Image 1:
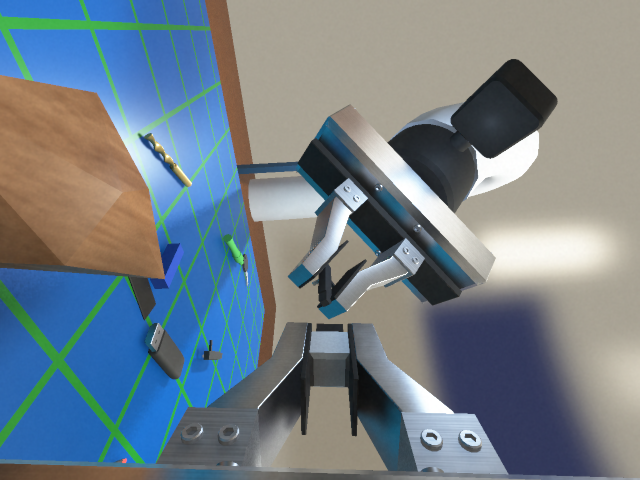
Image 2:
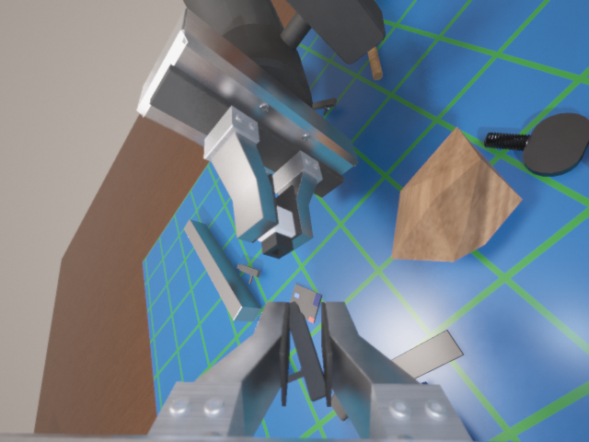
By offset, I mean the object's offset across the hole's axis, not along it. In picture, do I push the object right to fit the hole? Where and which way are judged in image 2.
No
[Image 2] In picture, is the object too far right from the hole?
Yes
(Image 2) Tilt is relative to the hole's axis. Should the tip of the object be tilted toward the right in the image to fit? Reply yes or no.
yes
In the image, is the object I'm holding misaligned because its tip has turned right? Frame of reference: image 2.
No
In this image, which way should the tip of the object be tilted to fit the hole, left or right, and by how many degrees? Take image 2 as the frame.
Right, 9 degrees
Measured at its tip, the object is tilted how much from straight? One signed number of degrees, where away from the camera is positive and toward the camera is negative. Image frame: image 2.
+7°
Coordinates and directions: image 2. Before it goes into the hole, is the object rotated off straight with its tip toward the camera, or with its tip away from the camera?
It's rotated with its tip away from the camera.
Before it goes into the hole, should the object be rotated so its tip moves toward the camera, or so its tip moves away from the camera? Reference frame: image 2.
It should be rotated so its tip moves toward the camera.
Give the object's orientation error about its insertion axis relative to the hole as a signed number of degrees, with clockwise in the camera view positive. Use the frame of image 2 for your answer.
31°
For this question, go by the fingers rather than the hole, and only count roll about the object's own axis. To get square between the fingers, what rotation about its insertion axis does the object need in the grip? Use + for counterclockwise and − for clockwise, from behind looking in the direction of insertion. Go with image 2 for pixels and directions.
-16°
